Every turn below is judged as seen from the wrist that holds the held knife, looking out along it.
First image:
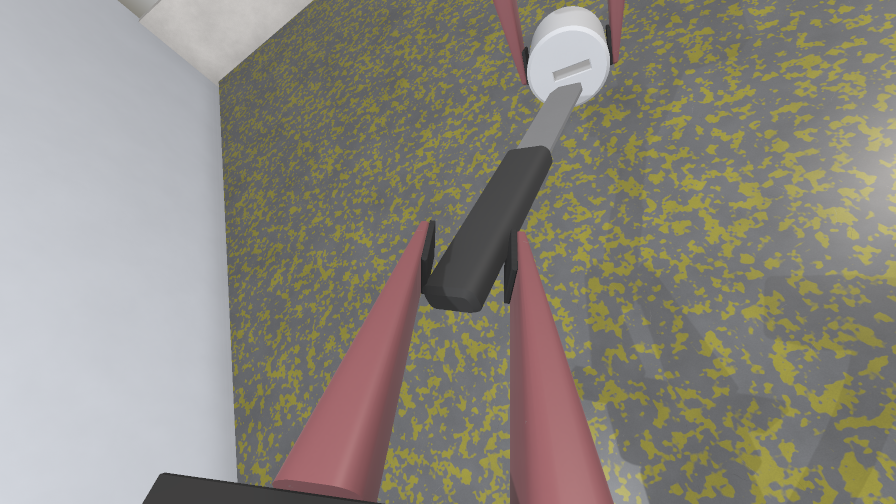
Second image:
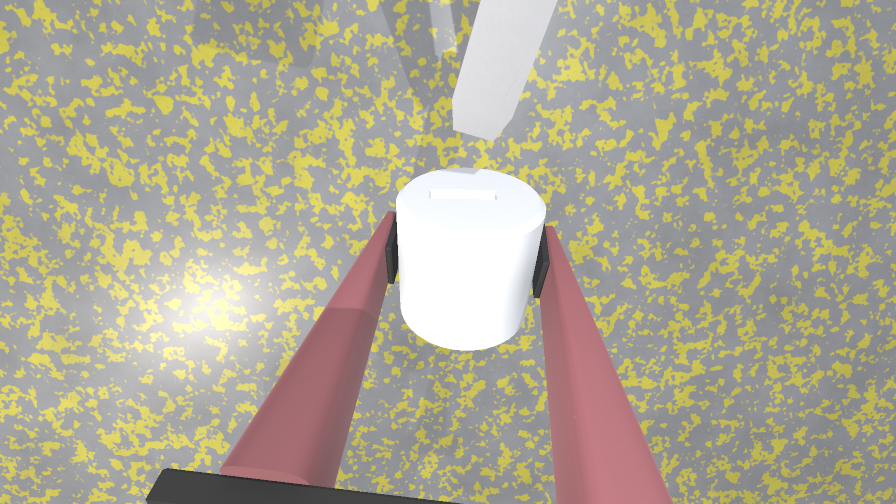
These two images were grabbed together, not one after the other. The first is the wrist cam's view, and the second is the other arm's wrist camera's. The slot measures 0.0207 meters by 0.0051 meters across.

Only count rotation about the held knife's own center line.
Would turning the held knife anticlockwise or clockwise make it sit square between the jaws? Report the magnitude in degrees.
Clockwise, 27 degrees
